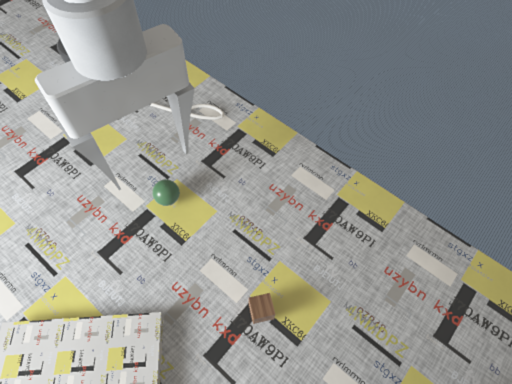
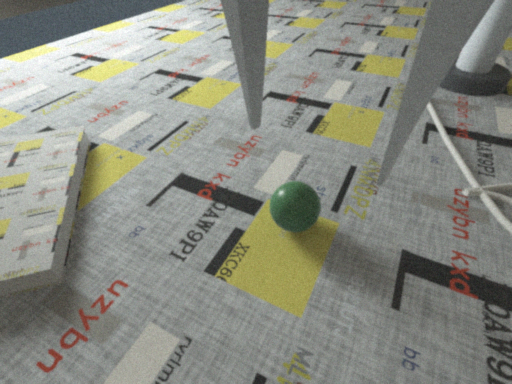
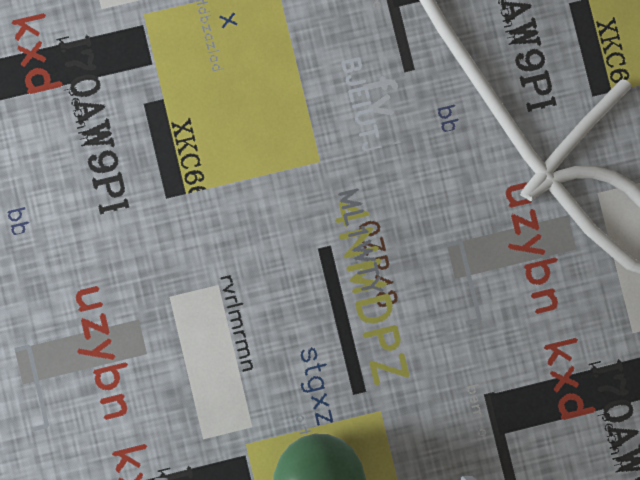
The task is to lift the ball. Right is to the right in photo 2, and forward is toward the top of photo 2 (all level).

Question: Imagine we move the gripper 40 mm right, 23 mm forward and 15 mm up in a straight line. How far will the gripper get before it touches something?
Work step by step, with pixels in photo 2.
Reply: Path of the gripper's tip: (310, 152) to (366, 113)
Height above the table: 57 mm to 72 mm
Nothing is in the way.
Answer: All the way
